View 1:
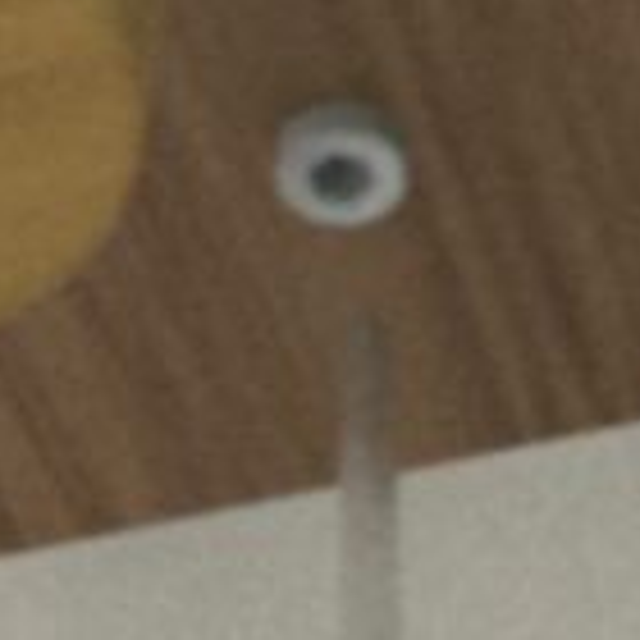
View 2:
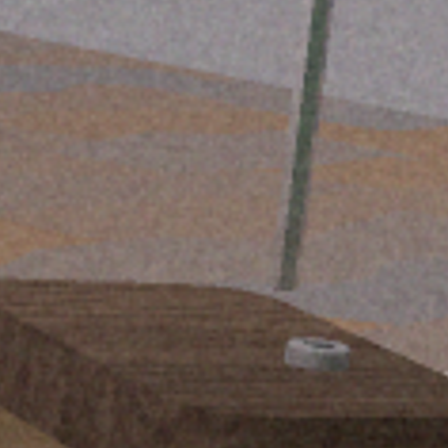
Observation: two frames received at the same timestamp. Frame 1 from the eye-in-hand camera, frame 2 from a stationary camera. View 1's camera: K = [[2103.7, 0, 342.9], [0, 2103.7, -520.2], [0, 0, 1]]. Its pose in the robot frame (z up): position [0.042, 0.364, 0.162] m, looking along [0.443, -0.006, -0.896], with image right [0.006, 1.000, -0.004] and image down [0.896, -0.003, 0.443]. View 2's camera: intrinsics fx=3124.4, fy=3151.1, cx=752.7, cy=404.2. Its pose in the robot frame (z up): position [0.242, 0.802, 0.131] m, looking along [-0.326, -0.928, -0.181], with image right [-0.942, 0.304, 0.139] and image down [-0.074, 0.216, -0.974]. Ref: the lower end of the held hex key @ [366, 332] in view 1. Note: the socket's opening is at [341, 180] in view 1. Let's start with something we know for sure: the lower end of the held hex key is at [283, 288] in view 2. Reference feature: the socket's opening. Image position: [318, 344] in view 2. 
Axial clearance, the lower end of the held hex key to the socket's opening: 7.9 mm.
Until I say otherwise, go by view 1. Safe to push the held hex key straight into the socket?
Not yet. Twist the held hex key 17 deg counterclockwise, as seen from its back end. Shift the held hex key 1.8 mm left and 6.3 mm toward the camera. Then push it straight in.
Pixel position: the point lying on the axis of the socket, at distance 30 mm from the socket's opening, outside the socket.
[338, 558]
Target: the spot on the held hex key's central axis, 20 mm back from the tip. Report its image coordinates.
[370, 595]
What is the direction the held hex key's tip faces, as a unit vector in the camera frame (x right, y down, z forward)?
[0.00, -0.44, 0.90]
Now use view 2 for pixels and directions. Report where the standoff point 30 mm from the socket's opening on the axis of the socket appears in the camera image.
[342, 136]
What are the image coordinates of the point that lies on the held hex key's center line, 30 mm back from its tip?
[309, 78]
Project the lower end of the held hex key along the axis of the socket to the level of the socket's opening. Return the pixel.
[277, 343]
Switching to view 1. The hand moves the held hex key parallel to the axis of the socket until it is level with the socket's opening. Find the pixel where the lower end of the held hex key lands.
[366, 245]
